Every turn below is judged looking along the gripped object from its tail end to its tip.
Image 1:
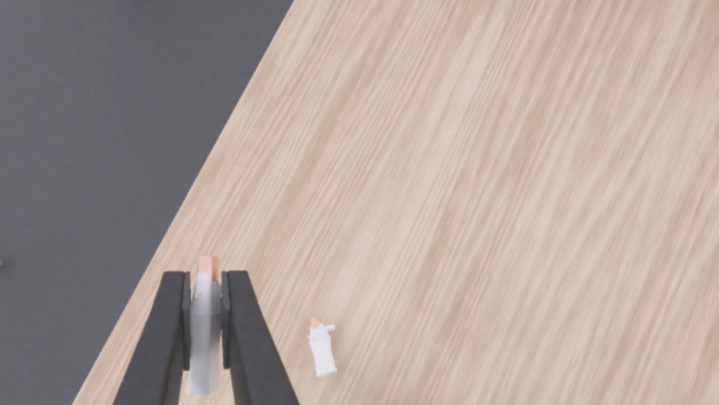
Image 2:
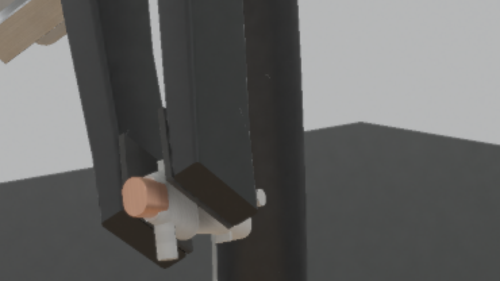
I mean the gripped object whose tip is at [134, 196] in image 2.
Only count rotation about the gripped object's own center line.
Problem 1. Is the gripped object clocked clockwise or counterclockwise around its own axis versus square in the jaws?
Counterclockwise
